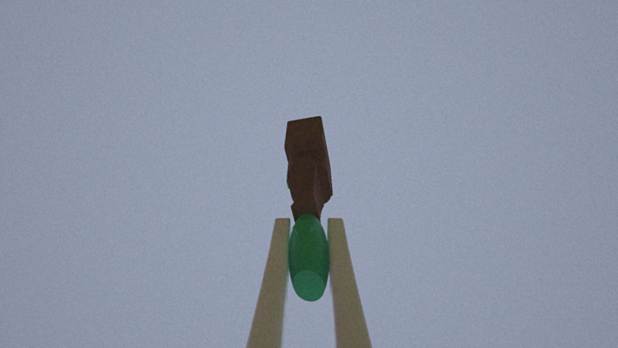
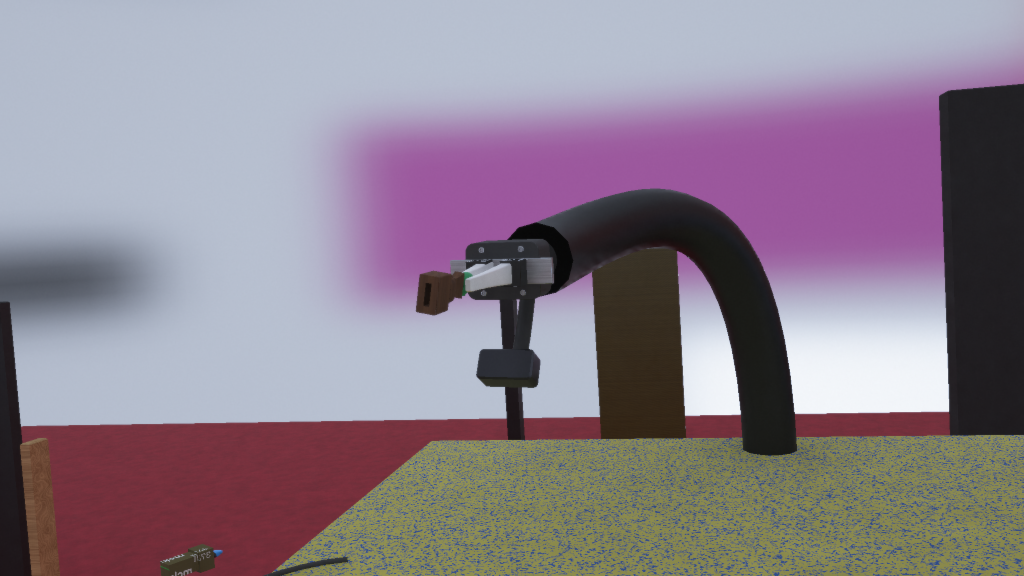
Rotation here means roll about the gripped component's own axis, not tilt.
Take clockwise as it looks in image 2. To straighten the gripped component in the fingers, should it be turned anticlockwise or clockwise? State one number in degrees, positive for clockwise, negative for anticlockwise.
-11

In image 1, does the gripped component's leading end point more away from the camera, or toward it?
away

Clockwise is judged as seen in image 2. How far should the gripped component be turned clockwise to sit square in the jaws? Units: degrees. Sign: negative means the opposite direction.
-11

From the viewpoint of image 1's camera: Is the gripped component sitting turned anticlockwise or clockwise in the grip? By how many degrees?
11° anticlockwise
